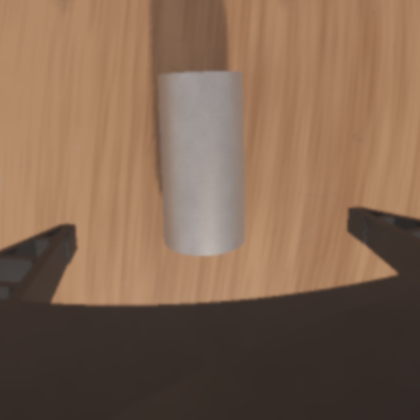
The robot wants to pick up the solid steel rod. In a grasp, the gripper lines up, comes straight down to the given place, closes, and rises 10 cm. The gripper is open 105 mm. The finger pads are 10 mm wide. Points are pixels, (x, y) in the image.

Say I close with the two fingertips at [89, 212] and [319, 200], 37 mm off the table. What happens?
It slips out of the fingers as they lift.
